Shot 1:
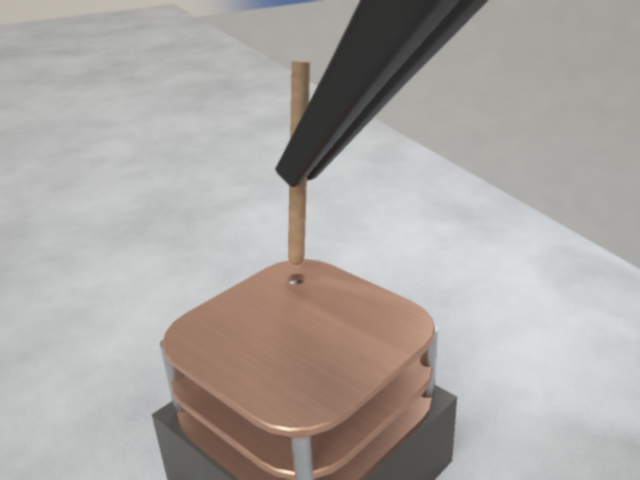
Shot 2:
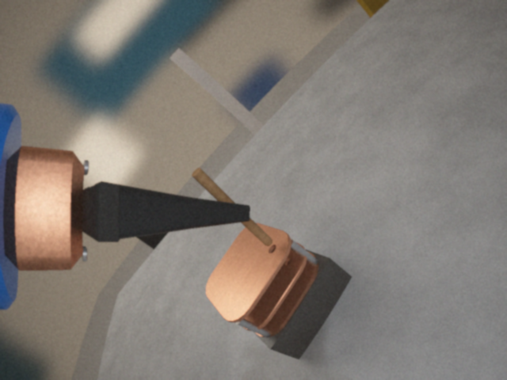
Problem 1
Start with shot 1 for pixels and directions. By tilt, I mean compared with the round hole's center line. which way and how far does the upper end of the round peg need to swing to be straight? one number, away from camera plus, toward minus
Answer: -9.6°

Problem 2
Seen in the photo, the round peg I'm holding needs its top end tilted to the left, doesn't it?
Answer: Yes

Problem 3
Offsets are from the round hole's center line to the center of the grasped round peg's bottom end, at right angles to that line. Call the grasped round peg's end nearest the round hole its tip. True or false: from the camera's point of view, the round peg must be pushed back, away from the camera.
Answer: False

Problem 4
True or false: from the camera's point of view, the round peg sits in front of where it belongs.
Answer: False
